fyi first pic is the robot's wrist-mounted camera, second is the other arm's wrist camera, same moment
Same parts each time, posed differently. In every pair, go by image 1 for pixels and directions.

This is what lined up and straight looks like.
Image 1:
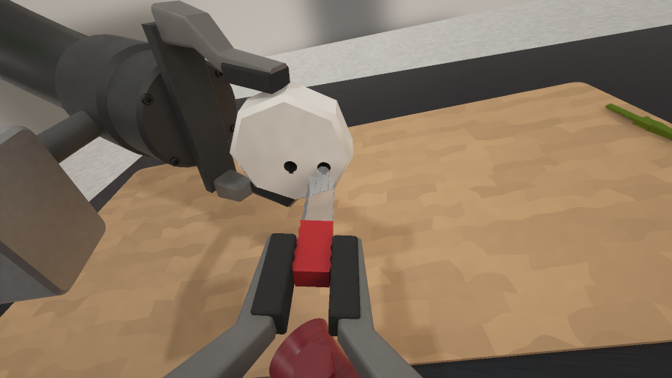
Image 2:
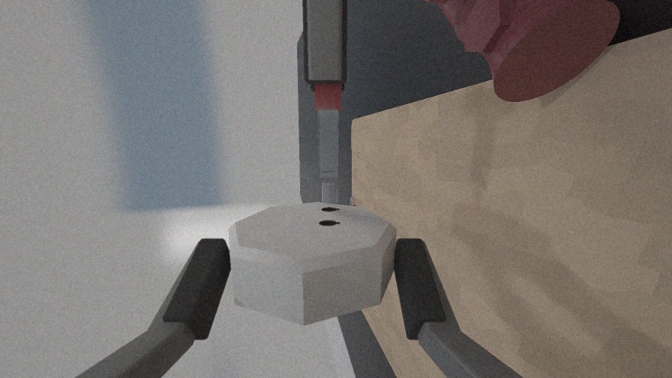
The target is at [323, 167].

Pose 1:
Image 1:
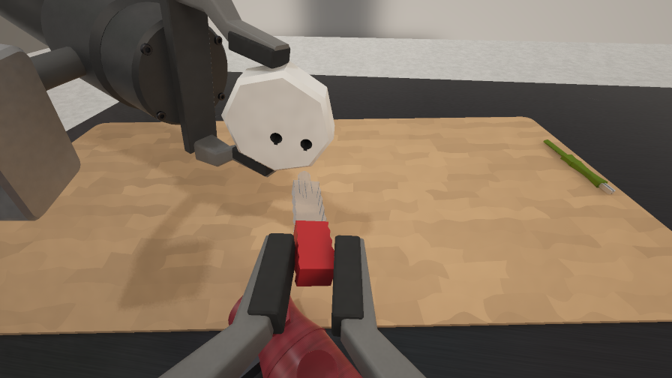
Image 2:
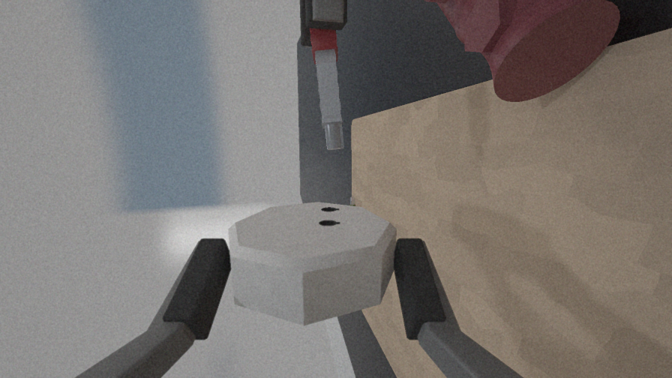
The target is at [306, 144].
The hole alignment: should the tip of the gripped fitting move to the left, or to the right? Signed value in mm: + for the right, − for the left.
-2.0
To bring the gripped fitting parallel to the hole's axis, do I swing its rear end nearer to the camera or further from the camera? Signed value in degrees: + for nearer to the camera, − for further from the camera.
-6
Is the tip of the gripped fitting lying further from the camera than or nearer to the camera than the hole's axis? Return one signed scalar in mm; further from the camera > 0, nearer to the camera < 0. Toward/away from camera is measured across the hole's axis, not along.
2.0
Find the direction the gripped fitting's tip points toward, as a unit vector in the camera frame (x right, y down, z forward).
[-0.16, -0.60, 0.79]

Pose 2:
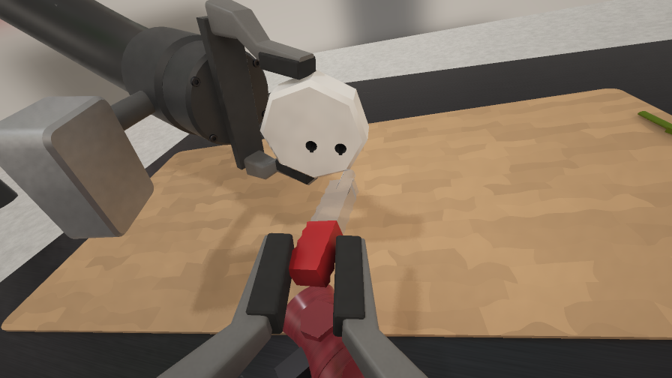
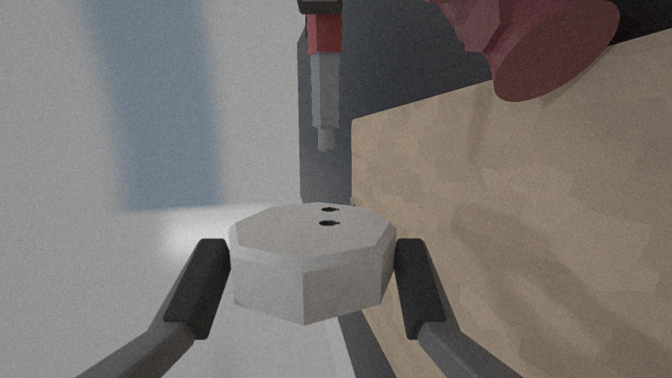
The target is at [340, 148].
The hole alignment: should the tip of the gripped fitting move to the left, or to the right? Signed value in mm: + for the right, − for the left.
-6.5
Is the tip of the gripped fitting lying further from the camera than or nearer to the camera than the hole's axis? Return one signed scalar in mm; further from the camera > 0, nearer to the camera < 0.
-2.3
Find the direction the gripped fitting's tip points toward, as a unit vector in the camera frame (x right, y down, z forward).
[0.28, -0.62, 0.74]

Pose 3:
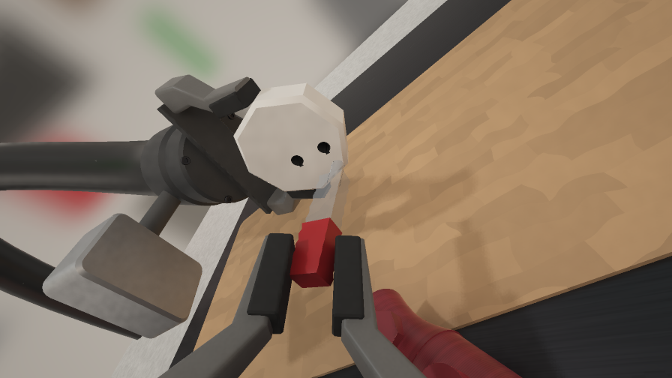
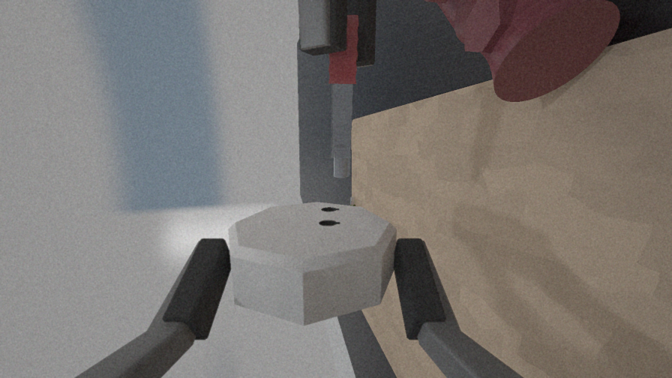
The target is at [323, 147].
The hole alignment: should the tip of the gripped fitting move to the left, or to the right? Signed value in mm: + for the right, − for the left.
-7.0
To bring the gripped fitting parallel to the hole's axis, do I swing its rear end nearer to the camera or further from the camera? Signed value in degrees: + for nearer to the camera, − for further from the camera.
6
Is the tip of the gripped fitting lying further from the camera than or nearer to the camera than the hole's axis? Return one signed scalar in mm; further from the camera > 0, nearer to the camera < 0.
0.5
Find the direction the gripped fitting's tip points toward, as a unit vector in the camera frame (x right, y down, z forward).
[0.17, -0.71, 0.68]

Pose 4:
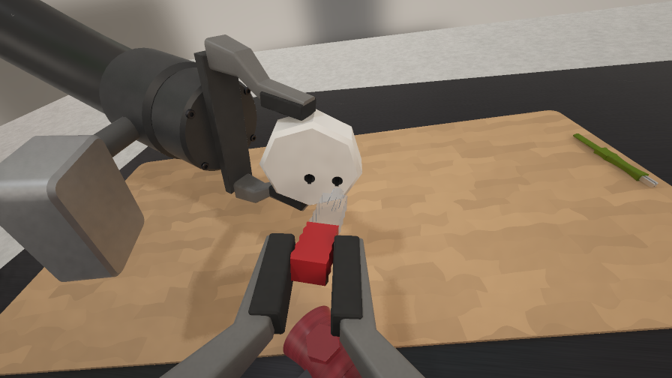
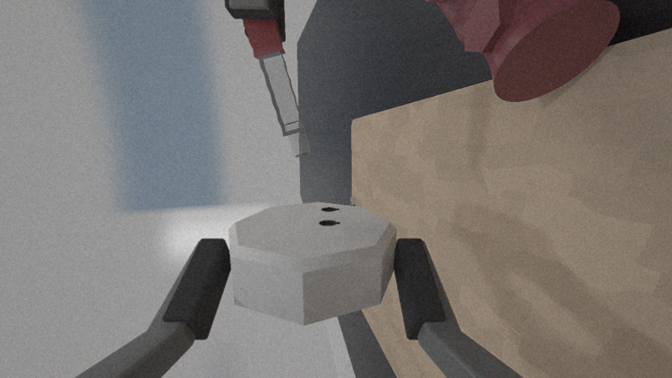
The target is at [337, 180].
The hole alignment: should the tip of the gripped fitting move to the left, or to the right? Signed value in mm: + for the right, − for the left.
-0.6
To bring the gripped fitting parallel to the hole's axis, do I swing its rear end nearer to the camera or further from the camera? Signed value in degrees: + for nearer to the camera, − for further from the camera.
-15
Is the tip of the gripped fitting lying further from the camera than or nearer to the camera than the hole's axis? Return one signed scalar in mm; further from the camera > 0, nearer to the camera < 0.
-9.7
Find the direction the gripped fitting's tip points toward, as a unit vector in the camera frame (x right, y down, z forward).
[0.17, -0.42, 0.89]

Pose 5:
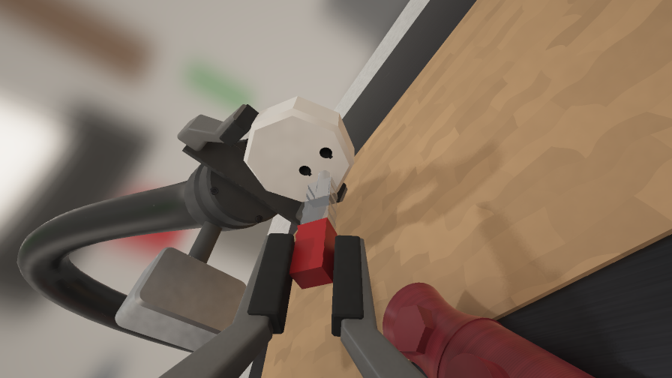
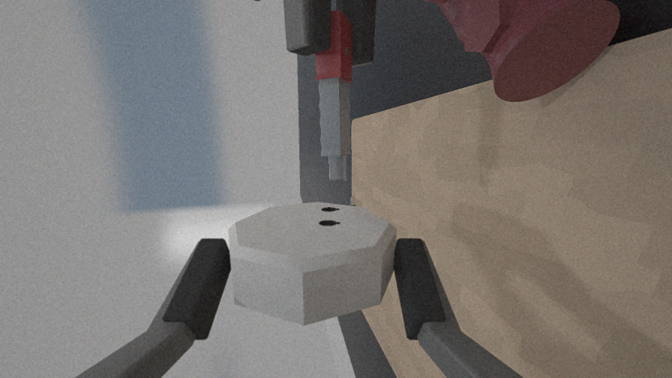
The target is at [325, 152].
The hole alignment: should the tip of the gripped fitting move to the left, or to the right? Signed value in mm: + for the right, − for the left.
-0.7
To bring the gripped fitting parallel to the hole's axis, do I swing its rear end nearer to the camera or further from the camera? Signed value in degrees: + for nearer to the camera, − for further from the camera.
-2
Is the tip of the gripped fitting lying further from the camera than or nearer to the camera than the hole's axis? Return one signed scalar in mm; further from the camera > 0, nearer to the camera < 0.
3.9
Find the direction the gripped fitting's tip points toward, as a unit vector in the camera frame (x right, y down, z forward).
[0.04, -0.61, 0.79]
